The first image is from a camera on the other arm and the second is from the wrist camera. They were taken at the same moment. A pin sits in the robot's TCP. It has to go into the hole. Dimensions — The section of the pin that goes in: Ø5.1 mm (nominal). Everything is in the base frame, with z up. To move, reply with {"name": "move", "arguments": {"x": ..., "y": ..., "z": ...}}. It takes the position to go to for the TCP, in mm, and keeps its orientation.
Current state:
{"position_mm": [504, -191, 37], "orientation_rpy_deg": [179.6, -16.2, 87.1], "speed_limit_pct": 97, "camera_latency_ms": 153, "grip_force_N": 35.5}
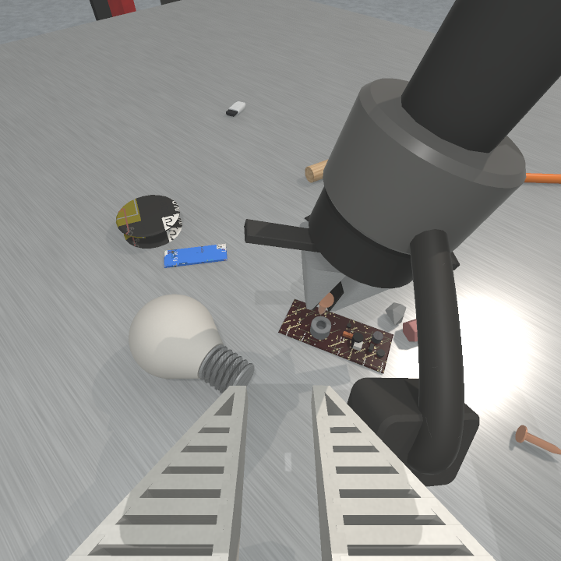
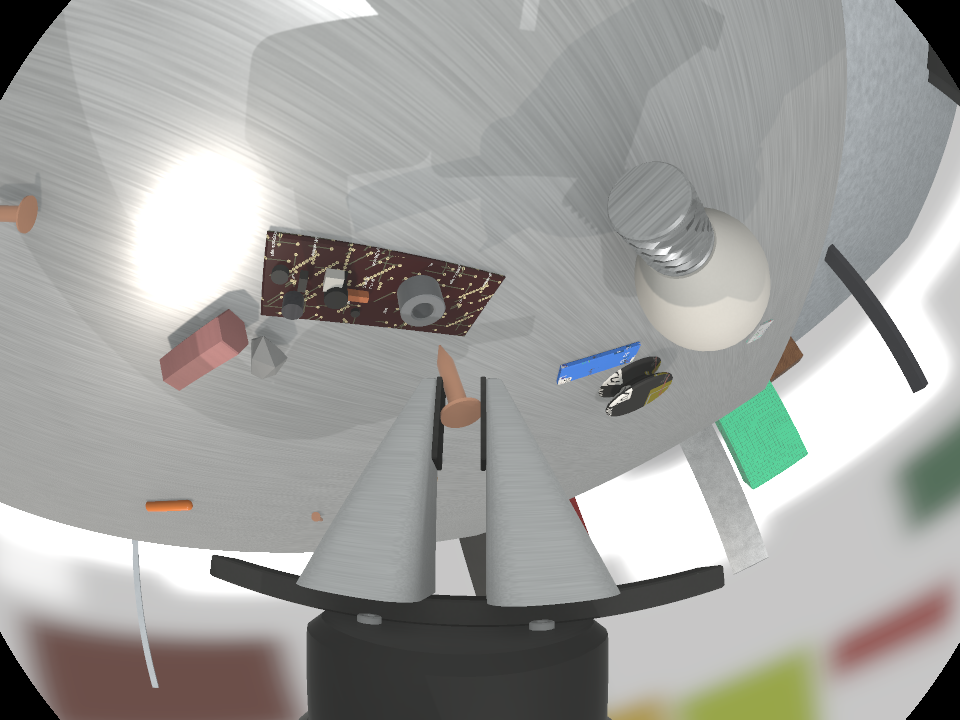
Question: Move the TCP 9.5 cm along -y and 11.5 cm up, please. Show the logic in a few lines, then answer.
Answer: Now at [504, -191, 37]
Move by [0, -95, 115]
x: 504 + 0 = 504
y: -191 - 95 = -286
z: 37 + 115 = 152
Answer: {"name": "move", "arguments": {"x": 504, "y": -286, "z": 152}}
